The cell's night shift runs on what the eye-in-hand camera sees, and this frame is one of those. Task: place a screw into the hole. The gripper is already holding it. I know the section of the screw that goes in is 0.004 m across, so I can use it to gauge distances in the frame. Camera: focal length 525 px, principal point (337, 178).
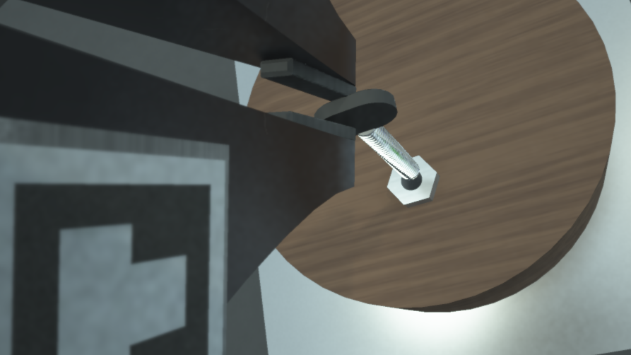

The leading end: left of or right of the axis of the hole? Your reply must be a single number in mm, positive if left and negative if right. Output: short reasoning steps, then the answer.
Leading end at (410, 170), hole at (411, 179)
Gap along the axis ≈ 6.4 mm
Pushed straight in, it lands at (418, 179)
Its miss has a component of 7.2 px right
Scale that way ≈ 4.67 px/mm
Offset = 7.2 / 4.67 = 1.5 mm
Answer: -1.5
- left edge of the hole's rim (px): (400, 181)
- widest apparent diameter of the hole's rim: 22 px
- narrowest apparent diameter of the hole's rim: 20 px
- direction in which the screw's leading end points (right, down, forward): [0.40, 0.26, 0.88]
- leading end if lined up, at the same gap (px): (402, 171)
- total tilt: 0 degrees
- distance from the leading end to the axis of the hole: 1.6 mm
